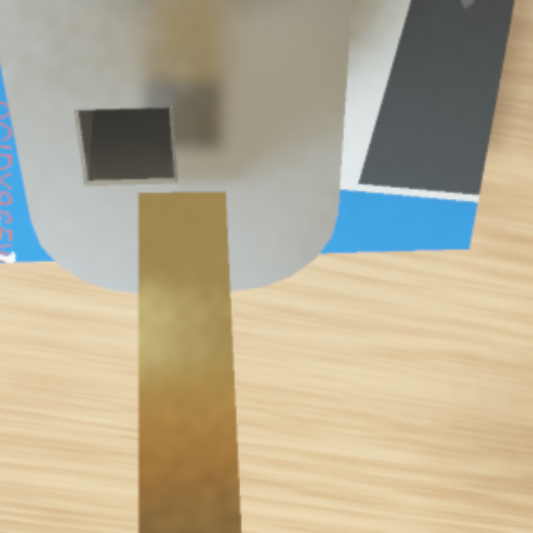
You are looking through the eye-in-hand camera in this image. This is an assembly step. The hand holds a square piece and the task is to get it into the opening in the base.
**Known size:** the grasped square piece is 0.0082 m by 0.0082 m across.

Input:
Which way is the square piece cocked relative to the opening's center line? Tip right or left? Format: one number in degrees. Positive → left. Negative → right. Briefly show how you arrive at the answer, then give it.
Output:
Tip at (182,220)
30 mm back along its center line: (188,490)
If it were straight, that would be at (179,474)
The difference has a component of 10.5 px right
At about 12.0 px/mm, that's 10.5 / 12.0 = 0.9 mm
Its tail end leans asin(0.9 / 30) = 2° that way, so its tip points left
Final answer: +2
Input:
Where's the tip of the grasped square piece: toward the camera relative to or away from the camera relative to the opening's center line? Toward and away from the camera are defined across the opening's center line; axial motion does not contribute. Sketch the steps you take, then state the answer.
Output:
Tip at (182,220), opening at (127,147)
Gap along the axis ≈ 7.7 mm
Pushed straight in, it lands at (182,166)
Its miss has a component of 16.8 px away from the camera
Scale that way ≈ 7.92 px/mm
Offset = 16.8 / 7.92 = 2.1 mm
Final answer: Away
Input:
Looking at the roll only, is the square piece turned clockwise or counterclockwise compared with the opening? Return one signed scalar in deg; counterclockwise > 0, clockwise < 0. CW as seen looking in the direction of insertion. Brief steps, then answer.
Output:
Across its tip, its midline runs from (139,221) to (224,220)
Matched to the opening, that would run from (139,222) to (224,218)
So it's rolled about 2° clockwise
Final answer: -2
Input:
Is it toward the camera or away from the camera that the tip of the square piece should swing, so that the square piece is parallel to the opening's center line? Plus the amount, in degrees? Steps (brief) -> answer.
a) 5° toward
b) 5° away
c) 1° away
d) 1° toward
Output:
Tip at (182,220)
30 mm back along its center line: (188,490)
If it were straight, that would be at (179,474)
The difference has a component of 17.7 px away from the camera
At about 6.95 px/mm, that's 17.7 / 6.95 = 2.5 mm
Its tail end leans asin(2.5 / 30) = 5° that way, so its tip points toward the camera
Final answer: b
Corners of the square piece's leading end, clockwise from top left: (138,191), (225,190), (223,248), (141,249)
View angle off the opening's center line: 40°
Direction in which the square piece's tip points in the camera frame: [-0.02, -0.86, 0.51]
